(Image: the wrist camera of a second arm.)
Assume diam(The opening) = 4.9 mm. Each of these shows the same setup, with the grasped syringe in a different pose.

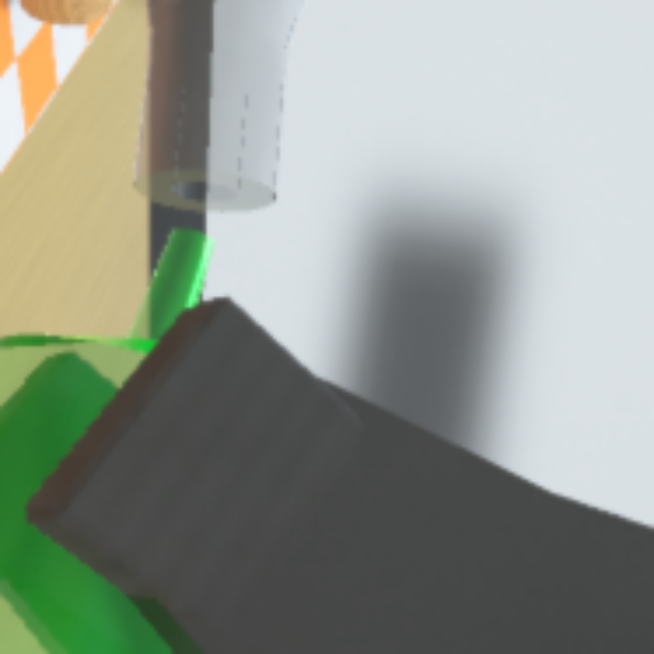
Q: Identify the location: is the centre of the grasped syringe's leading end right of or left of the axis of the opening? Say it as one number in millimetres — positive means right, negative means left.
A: -1

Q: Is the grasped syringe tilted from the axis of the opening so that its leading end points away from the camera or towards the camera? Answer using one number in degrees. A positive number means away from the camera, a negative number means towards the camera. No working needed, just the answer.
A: 6

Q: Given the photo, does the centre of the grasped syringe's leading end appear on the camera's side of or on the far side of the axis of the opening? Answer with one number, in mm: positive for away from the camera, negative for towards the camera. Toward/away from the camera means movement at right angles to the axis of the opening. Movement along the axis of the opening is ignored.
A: -1

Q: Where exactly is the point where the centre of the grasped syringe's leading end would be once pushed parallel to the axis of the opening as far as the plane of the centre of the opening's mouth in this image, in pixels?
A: (198, 188)

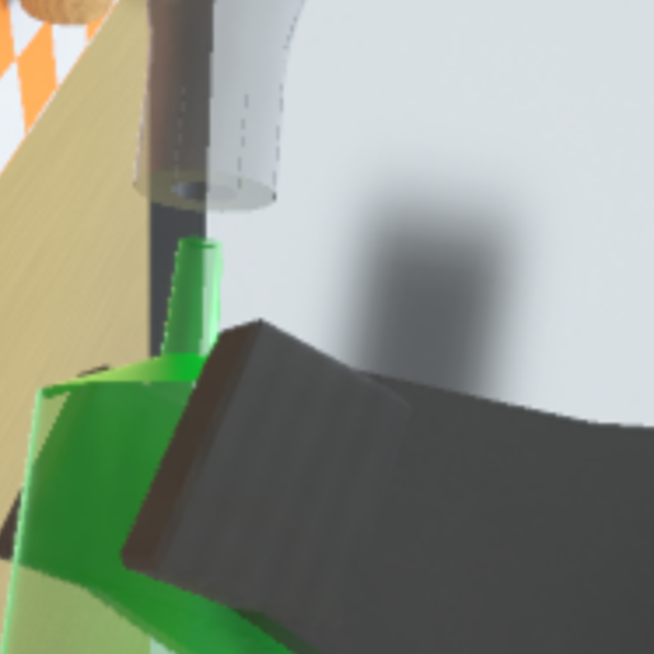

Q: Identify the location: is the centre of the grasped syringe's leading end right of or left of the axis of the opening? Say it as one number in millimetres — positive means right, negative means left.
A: 0

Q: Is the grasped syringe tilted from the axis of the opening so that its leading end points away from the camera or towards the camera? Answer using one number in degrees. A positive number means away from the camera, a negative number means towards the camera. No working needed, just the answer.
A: 0

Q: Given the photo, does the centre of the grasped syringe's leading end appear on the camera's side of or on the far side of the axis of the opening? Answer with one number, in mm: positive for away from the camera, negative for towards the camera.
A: 0

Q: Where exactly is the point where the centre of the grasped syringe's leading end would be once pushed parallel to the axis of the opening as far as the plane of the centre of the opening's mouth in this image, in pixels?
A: (205, 192)
